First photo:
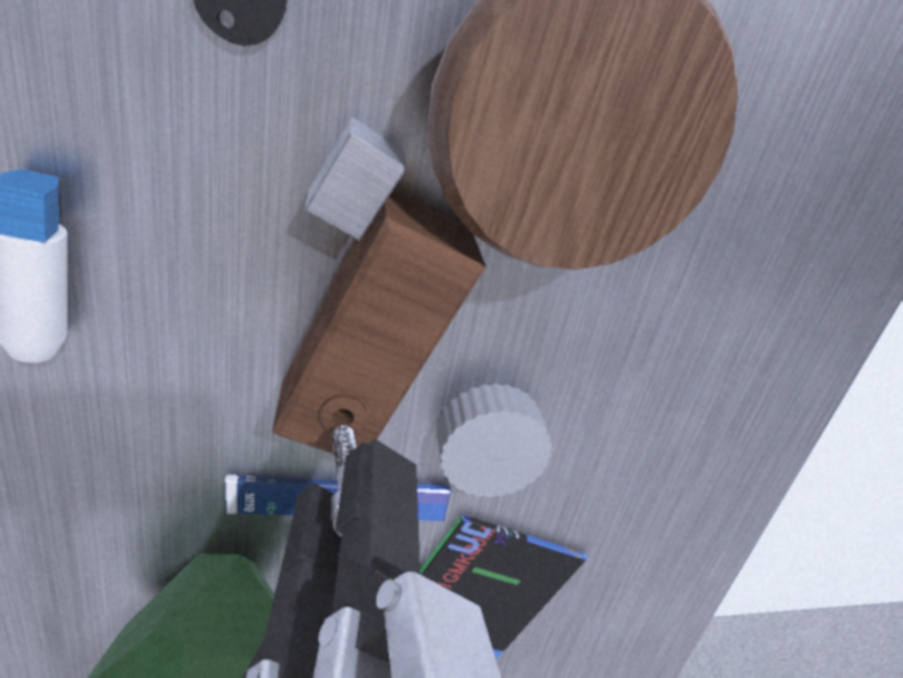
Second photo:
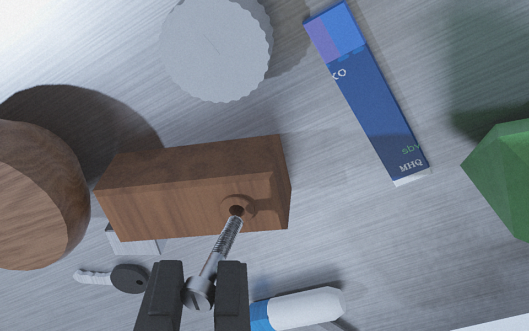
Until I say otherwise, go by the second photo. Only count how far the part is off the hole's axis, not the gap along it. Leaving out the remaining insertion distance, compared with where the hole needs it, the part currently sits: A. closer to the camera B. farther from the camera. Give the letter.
A
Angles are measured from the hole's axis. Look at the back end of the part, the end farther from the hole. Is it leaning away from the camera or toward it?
Away
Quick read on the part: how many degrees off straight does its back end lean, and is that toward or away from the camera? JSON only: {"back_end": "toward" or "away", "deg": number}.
{"back_end": "away", "deg": 2}
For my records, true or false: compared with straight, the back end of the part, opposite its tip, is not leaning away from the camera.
False
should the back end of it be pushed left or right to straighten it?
right
